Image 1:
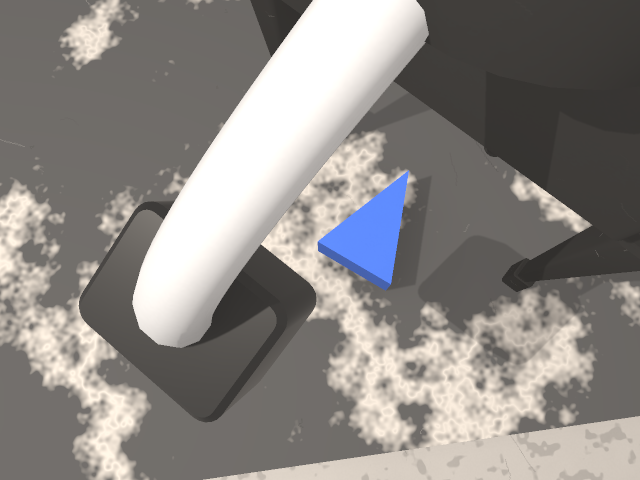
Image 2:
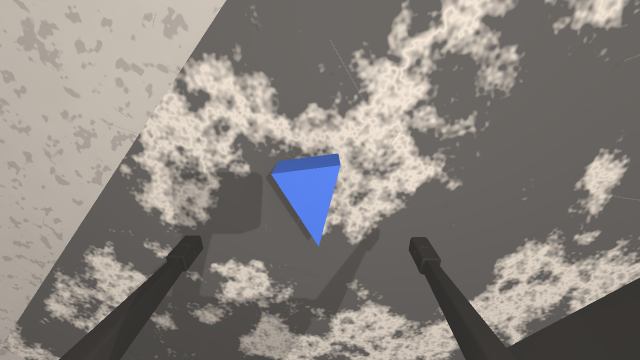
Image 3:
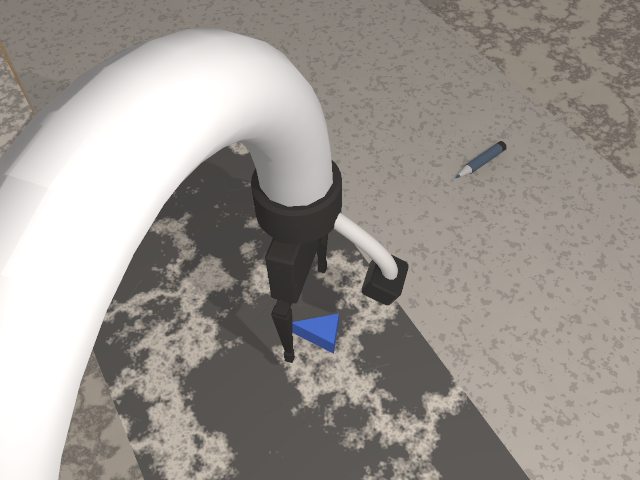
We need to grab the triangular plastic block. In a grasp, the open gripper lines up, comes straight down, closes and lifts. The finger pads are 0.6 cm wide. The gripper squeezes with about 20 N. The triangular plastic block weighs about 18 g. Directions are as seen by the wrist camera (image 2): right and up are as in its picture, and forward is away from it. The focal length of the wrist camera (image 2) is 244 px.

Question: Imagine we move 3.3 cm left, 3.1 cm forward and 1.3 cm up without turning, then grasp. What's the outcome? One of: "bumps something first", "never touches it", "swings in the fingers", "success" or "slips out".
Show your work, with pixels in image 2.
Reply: Open fingertips: (173, 209) and (336, 209)
Their height above the table: 0.8 cm
Way in: clear.
The fingers overlap it by 1.4 cm from their tips.
Width at the pads: 1.1 cm
Once gripped, the pads press on it about 20° from head-on.
Weight: about 18 g
Center of mass: (311, 189), 1.5 cm horizontally from the middle of where it's gripped
The pads can hold that.
Answer: success
